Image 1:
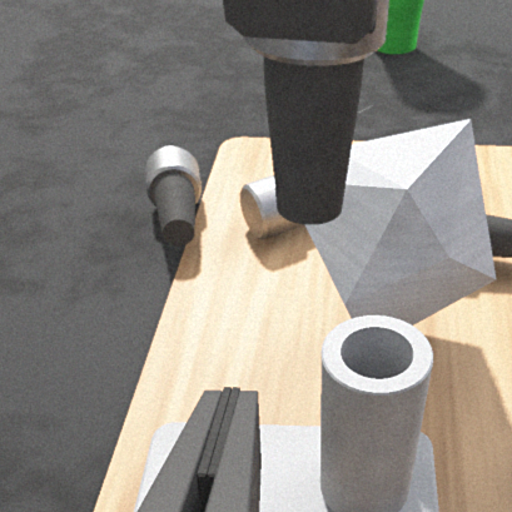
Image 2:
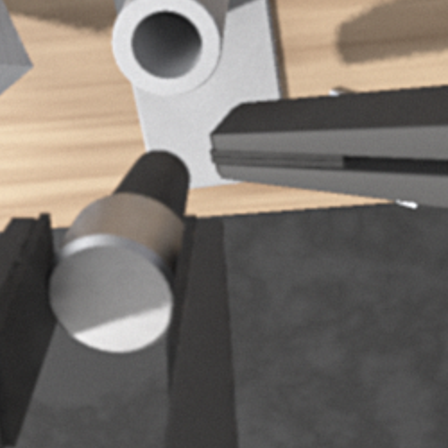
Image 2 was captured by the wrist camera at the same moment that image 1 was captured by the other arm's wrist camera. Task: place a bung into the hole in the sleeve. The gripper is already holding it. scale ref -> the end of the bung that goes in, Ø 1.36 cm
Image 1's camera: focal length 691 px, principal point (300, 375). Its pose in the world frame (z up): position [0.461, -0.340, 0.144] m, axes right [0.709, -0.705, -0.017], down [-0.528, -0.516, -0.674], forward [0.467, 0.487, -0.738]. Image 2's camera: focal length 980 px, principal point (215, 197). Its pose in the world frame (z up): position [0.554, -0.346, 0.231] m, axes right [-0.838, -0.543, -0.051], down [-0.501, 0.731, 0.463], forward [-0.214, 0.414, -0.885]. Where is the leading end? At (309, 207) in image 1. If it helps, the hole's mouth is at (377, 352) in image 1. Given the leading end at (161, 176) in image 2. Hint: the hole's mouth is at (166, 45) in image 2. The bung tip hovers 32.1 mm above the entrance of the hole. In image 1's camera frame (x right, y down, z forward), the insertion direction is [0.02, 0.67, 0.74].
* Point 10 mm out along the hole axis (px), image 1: (380, 313)
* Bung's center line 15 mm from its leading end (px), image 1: (312, 115)
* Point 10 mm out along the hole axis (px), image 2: (161, 62)
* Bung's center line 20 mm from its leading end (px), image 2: (138, 232)
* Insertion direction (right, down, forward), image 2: [0.05, -0.46, 0.88]
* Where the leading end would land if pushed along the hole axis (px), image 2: (176, 105)
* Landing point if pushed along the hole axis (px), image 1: (310, 349)
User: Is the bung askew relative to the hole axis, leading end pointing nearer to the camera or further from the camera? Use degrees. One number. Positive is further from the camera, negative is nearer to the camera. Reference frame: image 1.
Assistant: -4
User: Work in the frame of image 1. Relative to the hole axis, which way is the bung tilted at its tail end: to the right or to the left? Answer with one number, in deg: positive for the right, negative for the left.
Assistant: +2
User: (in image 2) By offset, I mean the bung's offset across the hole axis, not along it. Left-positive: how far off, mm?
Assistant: -4.9 mm
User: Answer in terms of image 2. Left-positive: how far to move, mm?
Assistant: 4.9 mm
